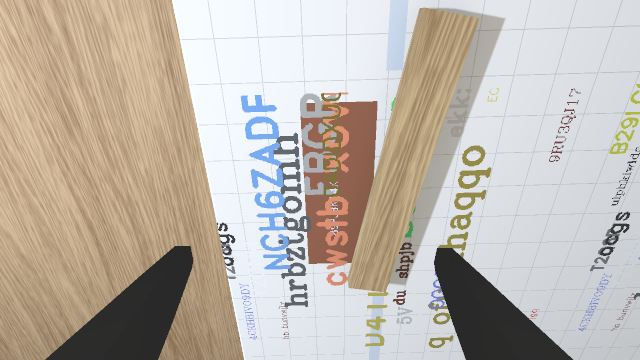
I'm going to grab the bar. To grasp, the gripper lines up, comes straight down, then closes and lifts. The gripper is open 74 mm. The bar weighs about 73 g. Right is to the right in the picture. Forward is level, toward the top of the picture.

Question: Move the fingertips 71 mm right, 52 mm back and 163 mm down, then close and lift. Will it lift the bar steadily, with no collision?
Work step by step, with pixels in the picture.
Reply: Open fingertips: (357, 173) and (447, 174)
Their height above the table: 10 mm
Way in: clear.
The fingers overlap it by 4 mm from their tips.
Width at the pads: 38 mm
Once gripped, the pads press on it about 10° from head-on.
Weight: about 73 g
Center of mass: (399, 175), 3 mm horizontally from the middle of where it's gripped
The pads can hold that.
Answer: Yes.

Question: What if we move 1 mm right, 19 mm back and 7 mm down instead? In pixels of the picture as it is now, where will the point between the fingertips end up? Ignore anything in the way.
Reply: (316, 284)
